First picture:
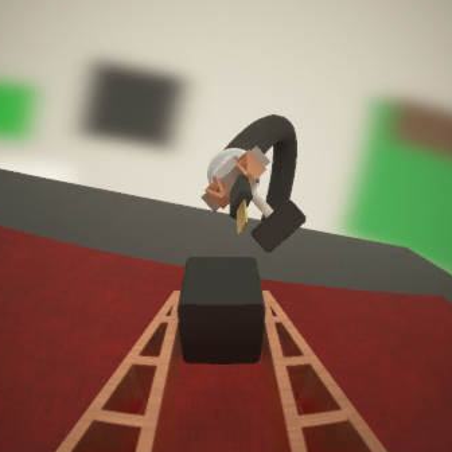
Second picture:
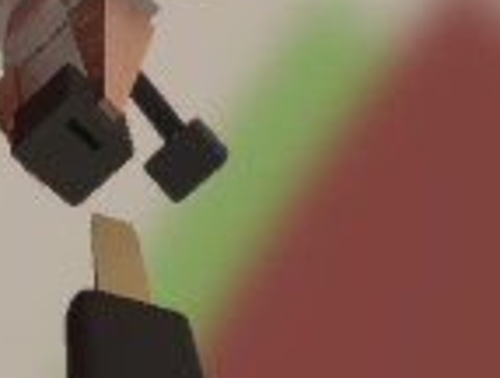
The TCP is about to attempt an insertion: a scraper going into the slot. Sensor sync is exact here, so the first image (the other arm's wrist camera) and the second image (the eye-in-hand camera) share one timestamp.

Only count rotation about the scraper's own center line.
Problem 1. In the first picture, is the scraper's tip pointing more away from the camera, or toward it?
Toward
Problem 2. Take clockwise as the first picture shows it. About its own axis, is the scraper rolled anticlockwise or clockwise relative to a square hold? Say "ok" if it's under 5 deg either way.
Anticlockwise
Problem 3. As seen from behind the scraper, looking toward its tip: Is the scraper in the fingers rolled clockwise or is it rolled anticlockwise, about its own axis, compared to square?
Clockwise
